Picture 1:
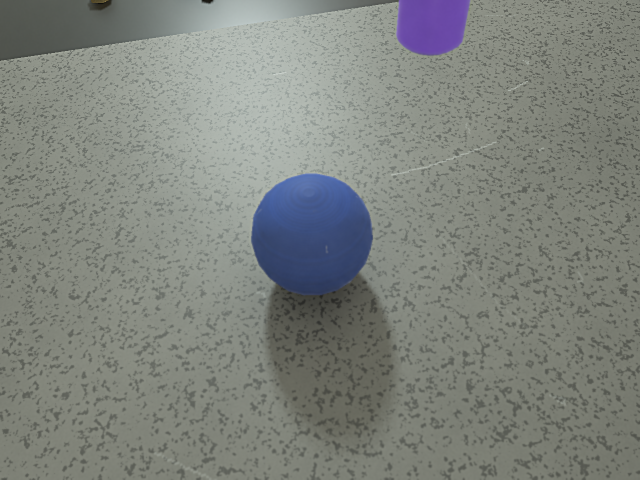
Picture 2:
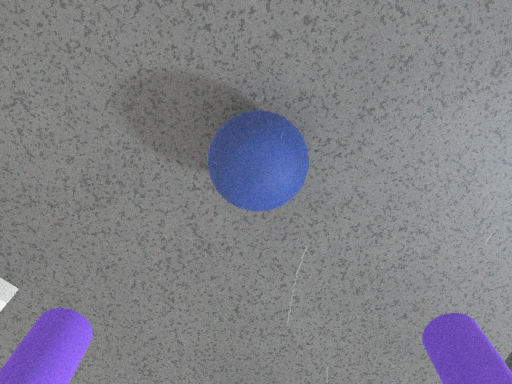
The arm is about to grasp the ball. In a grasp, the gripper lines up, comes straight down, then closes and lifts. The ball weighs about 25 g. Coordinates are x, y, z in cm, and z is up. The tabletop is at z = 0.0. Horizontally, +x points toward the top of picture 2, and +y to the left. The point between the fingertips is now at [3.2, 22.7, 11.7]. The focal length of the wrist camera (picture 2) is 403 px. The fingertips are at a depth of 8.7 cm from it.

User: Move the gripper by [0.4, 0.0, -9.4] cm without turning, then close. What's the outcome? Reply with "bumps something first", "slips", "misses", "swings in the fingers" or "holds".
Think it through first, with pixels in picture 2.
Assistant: Open fingertips: [175, 166] and [341, 168]
Their height above the table: 2.4 cm
Way in: clear.
The fingers overlap it by 2.0 cm from their tips.
Width at the pads: 4.2 cm
Once gripped, the pads press on it about 15° from head-on.
Weight: about 25 g
Center of mass: [258, 161], 0.2 cm horizontally from the middle of where it's gripped
The pads can hold that.
Answer: holds

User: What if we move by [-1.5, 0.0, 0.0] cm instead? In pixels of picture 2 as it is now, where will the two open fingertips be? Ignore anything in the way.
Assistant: [103, 379] and [410, 383]

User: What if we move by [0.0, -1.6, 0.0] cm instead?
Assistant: [168, 328] and [496, 332]

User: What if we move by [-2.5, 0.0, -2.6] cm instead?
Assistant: [139, 332] and [376, 335]

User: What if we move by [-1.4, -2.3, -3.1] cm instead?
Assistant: [216, 293] and [452, 295]

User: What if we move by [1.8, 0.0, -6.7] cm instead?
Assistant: [158, 154] and [360, 156]
